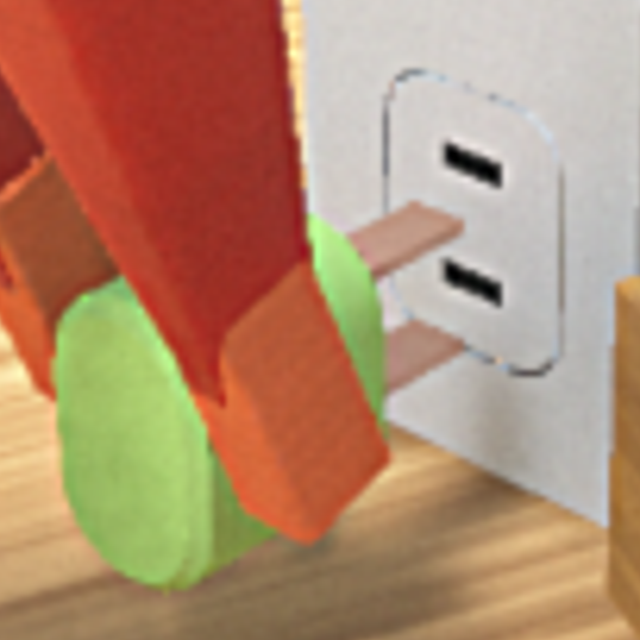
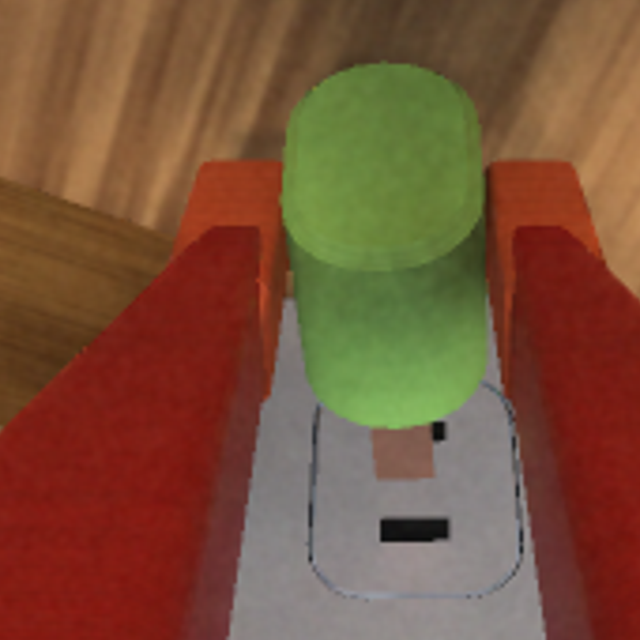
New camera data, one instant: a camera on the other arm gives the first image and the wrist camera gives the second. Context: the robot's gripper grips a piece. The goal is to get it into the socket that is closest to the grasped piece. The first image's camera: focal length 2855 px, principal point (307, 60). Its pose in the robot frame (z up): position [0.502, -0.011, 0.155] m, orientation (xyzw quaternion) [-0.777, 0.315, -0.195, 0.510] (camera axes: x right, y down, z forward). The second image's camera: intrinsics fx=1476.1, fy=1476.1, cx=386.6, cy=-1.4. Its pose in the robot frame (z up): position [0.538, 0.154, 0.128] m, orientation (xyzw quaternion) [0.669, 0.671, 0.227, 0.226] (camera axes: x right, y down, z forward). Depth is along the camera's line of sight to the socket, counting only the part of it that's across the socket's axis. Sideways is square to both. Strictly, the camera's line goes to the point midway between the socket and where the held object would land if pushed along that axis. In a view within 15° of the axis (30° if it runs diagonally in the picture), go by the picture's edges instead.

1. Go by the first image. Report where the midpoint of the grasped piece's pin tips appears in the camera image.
(441, 275)
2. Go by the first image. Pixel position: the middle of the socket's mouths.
(471, 223)
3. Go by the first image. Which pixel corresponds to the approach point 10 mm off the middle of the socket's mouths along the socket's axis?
(400, 259)
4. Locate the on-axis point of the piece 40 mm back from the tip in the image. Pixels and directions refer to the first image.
(138, 441)
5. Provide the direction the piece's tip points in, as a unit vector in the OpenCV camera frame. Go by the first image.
[0.68, -0.31, 0.66]
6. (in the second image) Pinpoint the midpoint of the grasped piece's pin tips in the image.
(404, 426)
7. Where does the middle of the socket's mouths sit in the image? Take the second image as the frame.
(414, 479)
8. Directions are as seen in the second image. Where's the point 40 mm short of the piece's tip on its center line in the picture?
(382, 165)
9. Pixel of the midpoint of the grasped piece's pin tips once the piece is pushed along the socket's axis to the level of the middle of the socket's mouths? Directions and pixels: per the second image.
(405, 455)
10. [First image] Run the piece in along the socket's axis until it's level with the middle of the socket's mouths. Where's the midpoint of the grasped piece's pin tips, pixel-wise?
(479, 256)
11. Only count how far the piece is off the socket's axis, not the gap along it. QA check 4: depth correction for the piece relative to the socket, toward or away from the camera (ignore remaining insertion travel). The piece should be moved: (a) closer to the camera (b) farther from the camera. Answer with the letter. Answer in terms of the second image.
a
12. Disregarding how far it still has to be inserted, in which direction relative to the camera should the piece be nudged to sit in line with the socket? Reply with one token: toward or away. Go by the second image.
toward
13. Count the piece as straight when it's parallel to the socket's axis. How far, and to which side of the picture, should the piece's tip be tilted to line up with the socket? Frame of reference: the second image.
2° to the left
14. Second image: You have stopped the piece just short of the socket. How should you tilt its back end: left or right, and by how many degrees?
Right, 2°
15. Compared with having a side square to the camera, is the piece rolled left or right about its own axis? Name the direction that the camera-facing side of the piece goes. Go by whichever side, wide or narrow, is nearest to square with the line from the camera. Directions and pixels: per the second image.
Left
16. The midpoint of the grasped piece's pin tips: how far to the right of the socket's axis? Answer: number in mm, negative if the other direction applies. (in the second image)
-0.9
